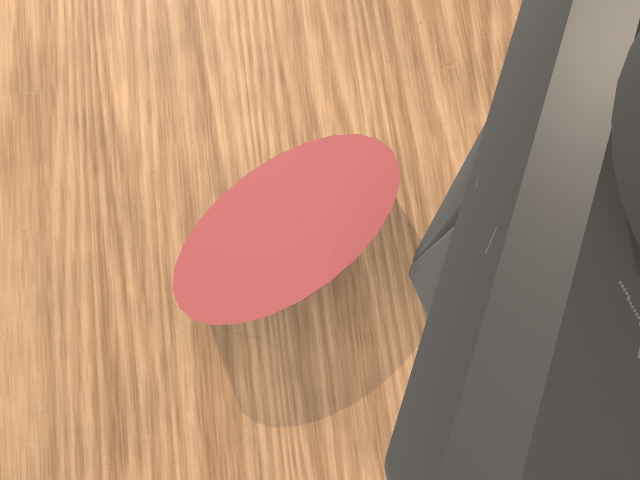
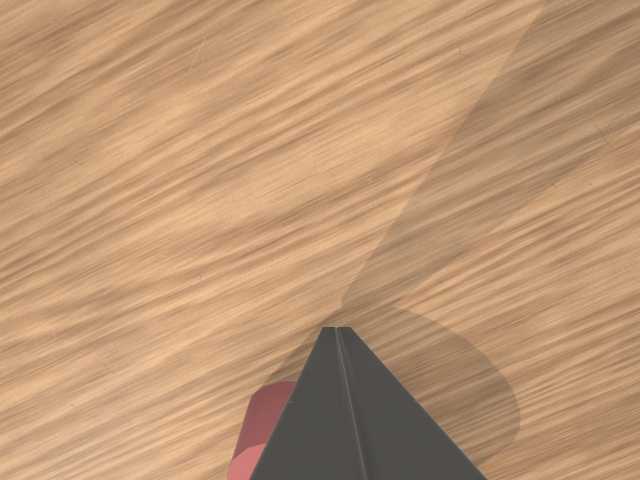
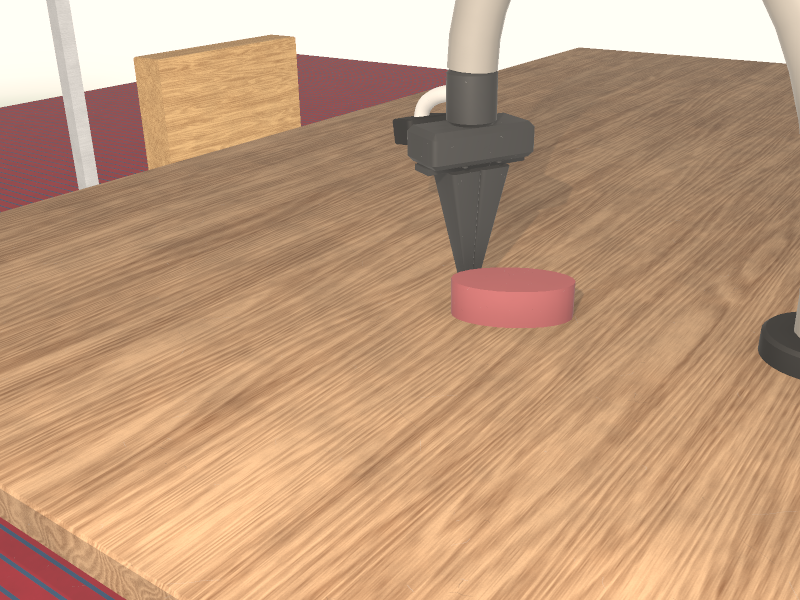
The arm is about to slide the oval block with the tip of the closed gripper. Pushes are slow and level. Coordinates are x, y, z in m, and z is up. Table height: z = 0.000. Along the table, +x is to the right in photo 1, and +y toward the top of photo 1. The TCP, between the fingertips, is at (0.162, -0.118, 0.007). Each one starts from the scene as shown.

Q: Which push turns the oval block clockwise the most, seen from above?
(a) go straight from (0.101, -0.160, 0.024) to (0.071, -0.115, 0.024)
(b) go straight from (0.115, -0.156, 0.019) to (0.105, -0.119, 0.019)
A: (a)

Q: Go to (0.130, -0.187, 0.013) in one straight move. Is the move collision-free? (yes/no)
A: yes

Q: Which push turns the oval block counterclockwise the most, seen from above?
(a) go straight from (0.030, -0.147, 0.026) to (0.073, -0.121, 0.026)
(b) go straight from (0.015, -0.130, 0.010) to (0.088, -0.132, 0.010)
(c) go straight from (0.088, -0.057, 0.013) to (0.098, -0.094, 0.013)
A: (b)

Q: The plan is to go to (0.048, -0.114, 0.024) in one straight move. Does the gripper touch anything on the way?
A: Yes

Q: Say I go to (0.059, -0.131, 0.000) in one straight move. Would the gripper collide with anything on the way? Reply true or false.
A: true
